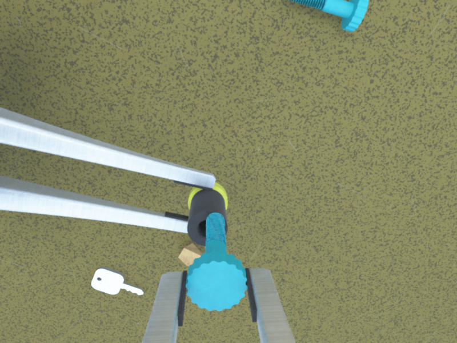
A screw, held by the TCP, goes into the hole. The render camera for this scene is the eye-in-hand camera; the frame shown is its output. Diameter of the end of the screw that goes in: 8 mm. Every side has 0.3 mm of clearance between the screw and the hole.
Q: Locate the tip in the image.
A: (215, 220)
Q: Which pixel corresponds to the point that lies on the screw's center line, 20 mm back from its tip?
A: (215, 246)
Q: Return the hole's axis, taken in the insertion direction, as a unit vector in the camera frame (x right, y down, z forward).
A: [-0.06, -0.30, 0.95]
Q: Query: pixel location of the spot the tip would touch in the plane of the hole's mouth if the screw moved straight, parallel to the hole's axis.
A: (215, 218)
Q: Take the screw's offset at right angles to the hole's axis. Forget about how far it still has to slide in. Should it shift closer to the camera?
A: No
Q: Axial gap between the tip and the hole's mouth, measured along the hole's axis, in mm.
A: 1.3 mm
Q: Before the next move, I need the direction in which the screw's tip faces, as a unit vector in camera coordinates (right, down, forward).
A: [-0.06, -0.34, 0.94]
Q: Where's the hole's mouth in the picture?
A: (207, 229)
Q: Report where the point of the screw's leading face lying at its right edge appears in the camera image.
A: (224, 220)
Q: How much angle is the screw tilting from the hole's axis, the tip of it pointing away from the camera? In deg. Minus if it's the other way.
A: -3
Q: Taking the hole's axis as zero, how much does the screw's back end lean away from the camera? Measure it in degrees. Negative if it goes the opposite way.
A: 3
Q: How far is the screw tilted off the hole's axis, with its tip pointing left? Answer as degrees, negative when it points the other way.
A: 0
